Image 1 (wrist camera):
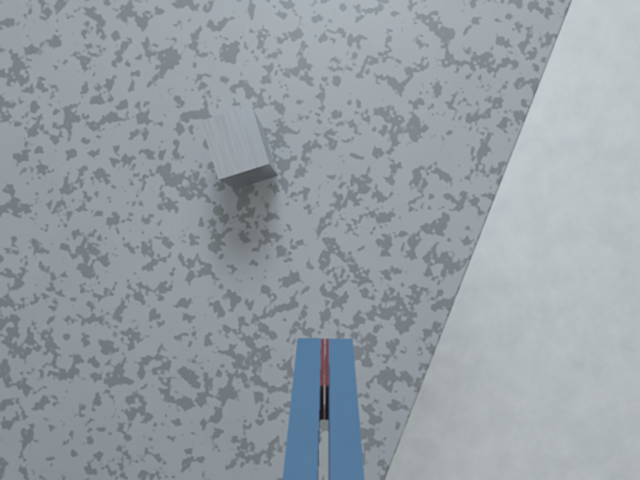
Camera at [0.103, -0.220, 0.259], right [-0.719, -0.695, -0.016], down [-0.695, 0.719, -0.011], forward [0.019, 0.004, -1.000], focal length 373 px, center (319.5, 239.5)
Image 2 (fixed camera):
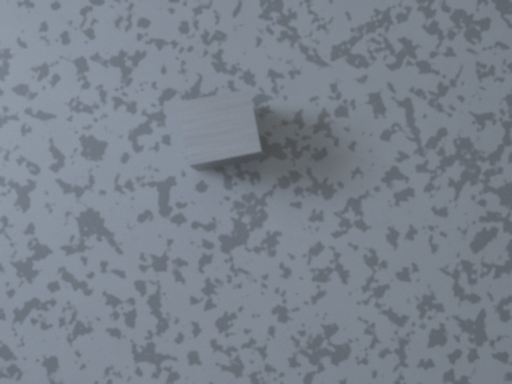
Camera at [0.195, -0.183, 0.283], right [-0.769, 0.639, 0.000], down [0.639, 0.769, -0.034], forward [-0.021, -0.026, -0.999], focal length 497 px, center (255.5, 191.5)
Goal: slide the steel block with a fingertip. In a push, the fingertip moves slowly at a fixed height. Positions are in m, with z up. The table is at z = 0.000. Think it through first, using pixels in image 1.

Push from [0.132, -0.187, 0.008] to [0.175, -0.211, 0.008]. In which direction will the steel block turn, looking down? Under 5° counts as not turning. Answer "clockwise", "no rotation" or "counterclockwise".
Center of mass: [242, 150]
Path: [261, 248] to [240, 179]
Looking along the push, its line passes 0.009 m left of the center of mass.
Pushing on the left turns it clockwise.
Answer: clockwise
